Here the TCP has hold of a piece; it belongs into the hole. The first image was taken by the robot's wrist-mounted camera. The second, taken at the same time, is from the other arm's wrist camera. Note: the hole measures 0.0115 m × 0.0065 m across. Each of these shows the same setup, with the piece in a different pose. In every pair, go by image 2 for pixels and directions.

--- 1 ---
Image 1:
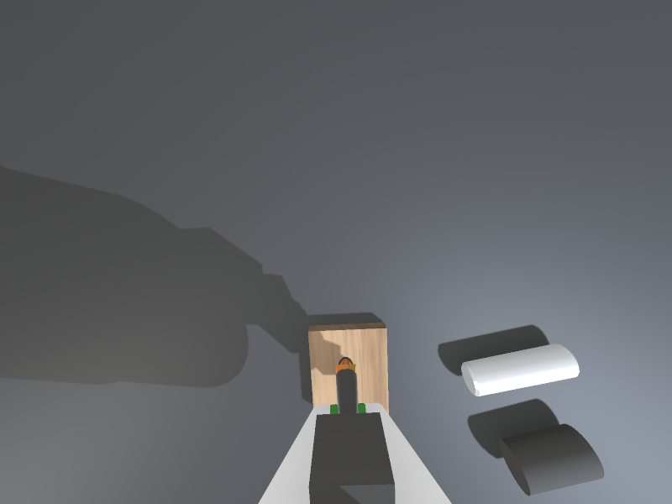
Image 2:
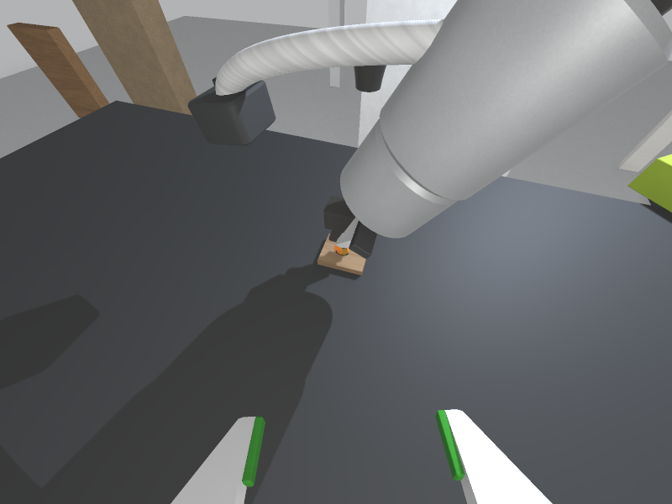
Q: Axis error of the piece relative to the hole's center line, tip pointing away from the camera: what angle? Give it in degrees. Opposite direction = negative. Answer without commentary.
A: 0

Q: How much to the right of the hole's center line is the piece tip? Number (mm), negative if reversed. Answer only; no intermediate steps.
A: 0

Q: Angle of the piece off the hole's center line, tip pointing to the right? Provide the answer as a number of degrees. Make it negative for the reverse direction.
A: 0

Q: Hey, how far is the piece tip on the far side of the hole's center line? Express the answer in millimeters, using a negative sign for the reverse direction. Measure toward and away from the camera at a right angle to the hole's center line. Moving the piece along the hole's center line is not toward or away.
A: 0

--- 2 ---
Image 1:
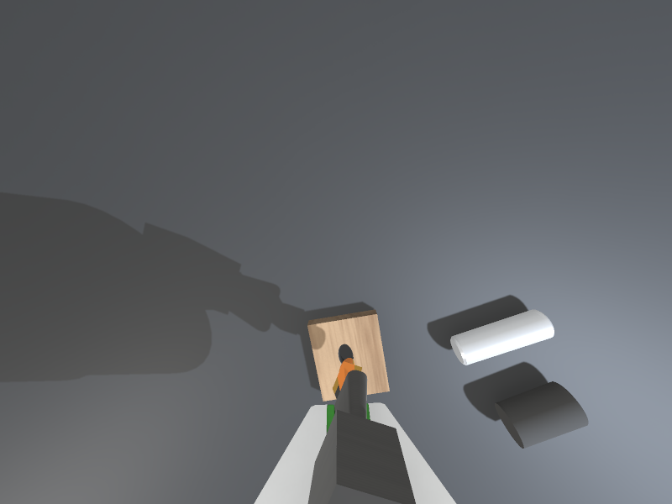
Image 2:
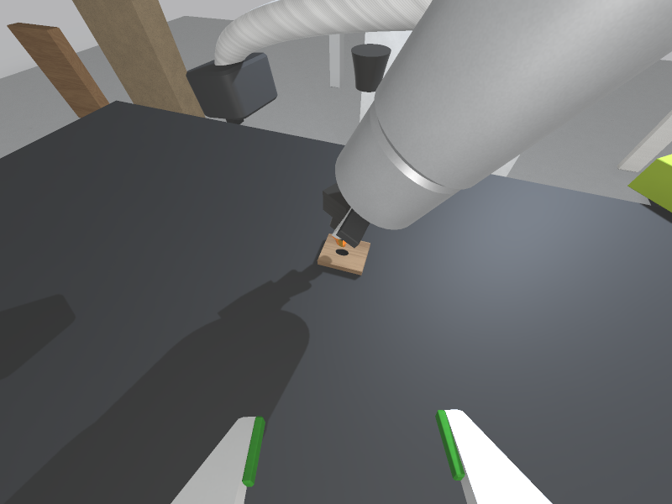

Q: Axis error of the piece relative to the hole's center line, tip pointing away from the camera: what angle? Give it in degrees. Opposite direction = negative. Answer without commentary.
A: 1

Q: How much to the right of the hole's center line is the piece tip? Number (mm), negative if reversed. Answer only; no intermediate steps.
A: -1

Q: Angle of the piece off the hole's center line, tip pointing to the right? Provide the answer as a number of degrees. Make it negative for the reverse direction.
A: -2

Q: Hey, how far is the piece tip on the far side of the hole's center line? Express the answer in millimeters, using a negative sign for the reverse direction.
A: 1

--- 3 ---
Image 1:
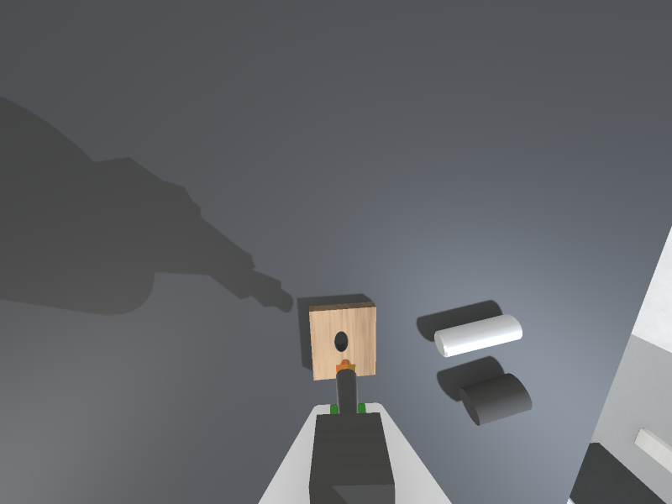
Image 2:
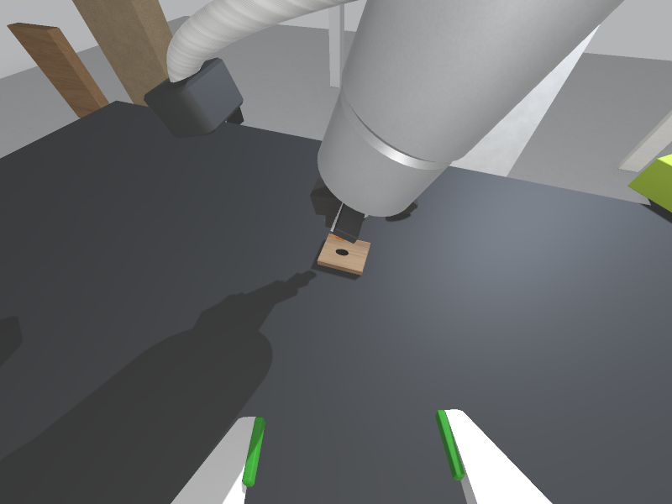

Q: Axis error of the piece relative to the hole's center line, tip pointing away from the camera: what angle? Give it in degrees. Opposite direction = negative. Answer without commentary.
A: 3

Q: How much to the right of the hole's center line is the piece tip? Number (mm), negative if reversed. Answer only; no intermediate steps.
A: 0

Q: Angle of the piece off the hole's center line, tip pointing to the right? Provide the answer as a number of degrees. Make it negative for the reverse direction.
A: 8

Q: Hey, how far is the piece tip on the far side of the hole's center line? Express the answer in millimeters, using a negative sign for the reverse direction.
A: 0

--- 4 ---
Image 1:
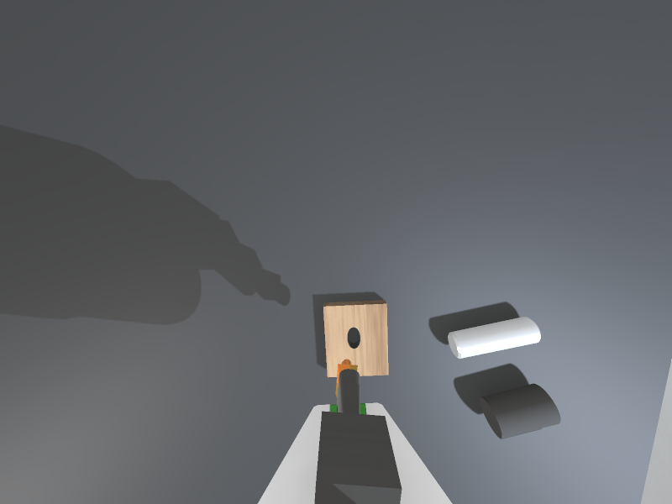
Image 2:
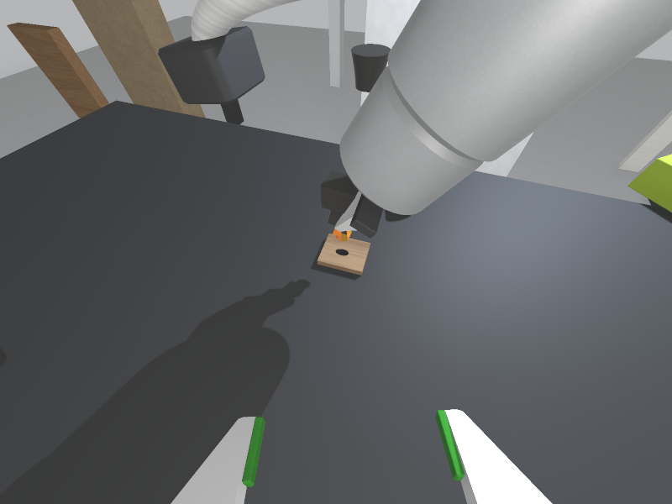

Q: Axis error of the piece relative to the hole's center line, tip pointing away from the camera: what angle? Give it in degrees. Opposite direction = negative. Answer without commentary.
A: 0

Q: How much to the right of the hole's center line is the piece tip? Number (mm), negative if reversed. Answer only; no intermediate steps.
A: 0

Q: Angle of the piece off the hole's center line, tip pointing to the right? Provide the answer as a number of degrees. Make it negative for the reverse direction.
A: 0

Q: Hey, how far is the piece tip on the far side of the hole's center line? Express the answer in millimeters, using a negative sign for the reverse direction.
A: -5
